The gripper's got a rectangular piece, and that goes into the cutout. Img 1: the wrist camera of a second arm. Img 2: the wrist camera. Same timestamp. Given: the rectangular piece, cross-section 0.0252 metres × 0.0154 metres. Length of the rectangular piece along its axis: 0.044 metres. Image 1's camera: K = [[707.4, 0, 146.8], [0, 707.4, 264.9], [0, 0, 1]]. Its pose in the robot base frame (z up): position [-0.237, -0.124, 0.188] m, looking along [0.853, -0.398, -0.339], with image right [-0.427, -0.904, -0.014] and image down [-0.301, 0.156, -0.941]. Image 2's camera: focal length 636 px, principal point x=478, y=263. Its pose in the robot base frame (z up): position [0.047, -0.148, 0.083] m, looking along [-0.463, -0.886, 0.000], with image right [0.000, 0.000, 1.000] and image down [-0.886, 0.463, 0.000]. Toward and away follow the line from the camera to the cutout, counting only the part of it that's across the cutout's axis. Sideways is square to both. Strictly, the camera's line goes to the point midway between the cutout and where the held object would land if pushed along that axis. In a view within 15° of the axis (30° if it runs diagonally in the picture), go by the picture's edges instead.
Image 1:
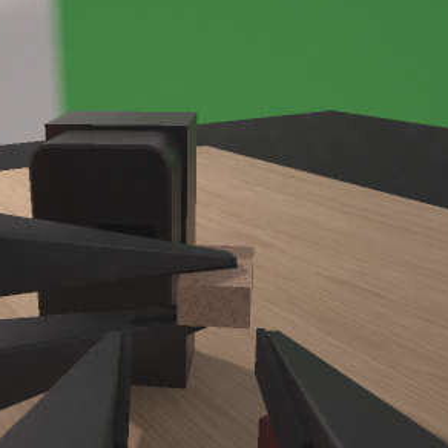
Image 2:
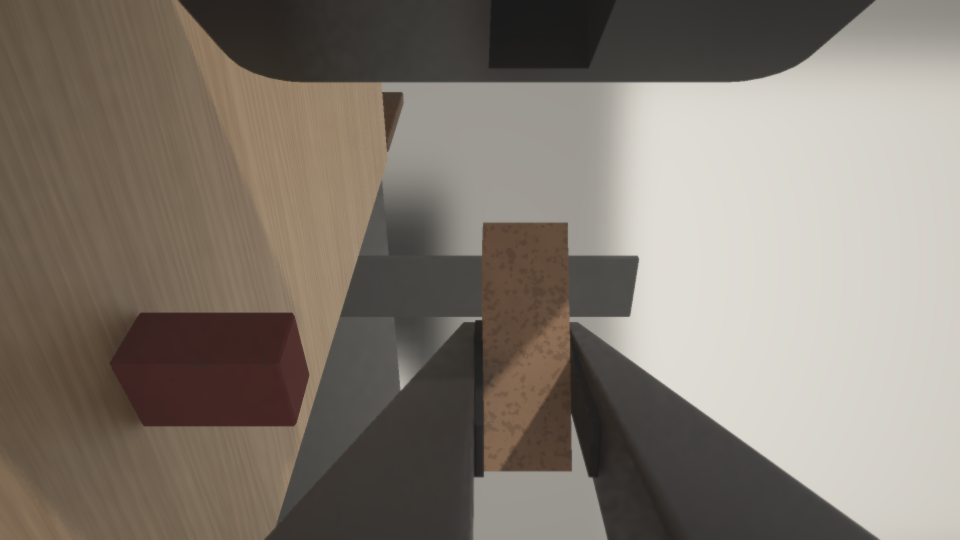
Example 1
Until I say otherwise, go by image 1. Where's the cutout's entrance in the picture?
x=126, y=241

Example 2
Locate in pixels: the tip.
x=221, y=263

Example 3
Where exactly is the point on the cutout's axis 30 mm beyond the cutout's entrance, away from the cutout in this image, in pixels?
x=112, y=264

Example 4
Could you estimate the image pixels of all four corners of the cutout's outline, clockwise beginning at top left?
x=97, y=223, x=155, y=224, x=155, y=259, x=98, y=257

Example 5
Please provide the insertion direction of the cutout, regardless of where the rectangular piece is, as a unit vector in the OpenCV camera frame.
[0.16, -0.34, 0.93]

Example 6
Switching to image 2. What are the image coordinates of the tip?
x=520, y=233

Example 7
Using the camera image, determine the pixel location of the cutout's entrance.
x=547, y=29

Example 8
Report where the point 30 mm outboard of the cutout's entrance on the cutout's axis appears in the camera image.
x=550, y=243

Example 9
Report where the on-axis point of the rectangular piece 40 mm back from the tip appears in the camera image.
x=522, y=437

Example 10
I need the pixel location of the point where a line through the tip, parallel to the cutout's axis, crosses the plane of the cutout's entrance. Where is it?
x=519, y=131

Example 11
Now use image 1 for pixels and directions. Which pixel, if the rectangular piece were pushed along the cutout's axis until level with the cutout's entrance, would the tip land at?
x=224, y=247

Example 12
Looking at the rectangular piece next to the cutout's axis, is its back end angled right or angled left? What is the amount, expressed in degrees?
0.0°
